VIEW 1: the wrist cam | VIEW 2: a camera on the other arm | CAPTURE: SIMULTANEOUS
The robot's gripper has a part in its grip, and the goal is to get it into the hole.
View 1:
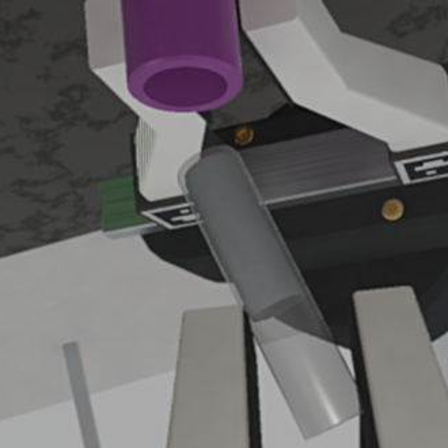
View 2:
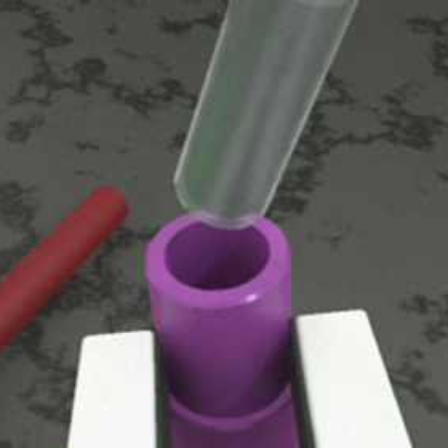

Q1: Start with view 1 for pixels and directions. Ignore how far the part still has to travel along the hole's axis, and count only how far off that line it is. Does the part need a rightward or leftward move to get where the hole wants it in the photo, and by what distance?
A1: Leftward, 1.8 mm
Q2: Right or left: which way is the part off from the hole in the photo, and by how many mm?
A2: Right, 1.8 mm
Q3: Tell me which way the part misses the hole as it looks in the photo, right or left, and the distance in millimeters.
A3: Right, 1.8 millimeters
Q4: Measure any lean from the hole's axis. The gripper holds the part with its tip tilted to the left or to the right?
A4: The tip is tilted to the left.
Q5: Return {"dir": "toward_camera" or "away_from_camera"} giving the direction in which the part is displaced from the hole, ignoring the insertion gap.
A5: {"dir": "away_from_camera"}
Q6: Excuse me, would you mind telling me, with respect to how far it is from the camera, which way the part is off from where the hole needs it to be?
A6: Too far from the camera
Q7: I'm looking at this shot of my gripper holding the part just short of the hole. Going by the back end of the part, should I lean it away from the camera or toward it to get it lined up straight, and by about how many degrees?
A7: Away from the camera, 4°
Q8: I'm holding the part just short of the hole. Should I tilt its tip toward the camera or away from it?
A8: Toward the camera.
